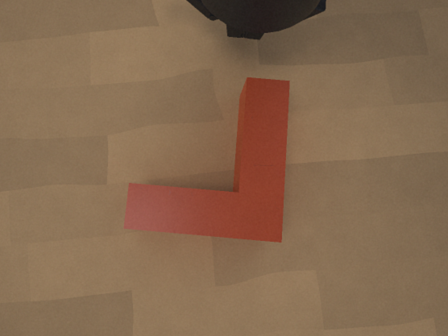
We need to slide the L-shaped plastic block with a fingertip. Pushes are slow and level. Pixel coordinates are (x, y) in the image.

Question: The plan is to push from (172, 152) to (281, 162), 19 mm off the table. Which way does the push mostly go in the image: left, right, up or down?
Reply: right

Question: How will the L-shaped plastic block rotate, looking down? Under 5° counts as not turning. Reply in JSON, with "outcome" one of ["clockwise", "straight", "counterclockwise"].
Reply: {"outcome": "clockwise"}
